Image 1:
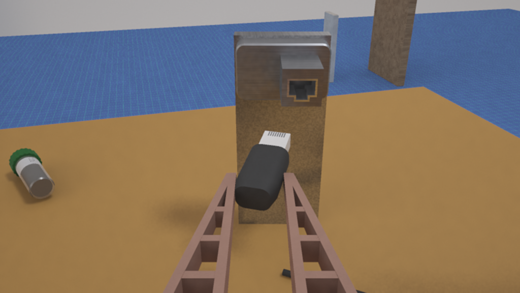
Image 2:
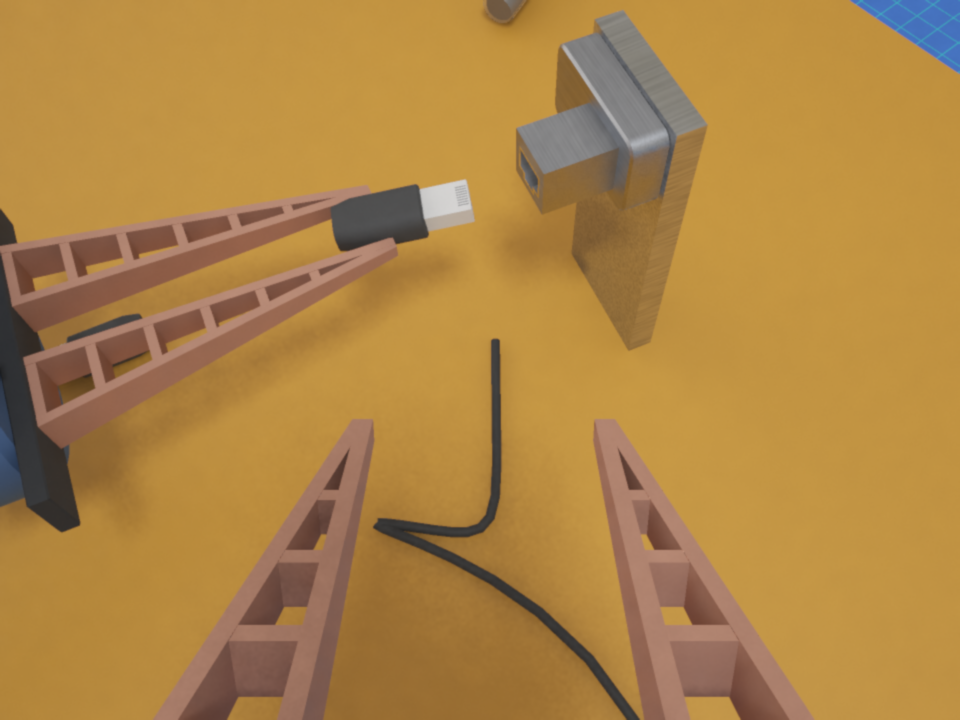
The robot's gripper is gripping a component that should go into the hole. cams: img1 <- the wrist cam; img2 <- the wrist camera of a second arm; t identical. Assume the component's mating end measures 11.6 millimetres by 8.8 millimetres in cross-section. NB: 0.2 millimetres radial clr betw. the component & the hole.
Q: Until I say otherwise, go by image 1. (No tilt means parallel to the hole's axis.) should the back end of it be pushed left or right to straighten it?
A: right
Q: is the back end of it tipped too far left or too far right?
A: left
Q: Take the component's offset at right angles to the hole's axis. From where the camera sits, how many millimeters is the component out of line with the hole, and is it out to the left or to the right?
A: 15 mm, to the left
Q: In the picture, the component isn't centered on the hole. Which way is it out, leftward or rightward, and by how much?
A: Leftward, 15 mm
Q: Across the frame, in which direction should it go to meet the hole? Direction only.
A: right
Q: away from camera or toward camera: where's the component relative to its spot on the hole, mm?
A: away from camera, 16 mm
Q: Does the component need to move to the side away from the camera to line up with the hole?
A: No
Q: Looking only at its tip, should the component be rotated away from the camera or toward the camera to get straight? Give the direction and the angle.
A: Away from the camera, 4°
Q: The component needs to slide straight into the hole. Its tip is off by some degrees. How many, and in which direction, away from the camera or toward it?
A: 4 degrees, toward the camera.
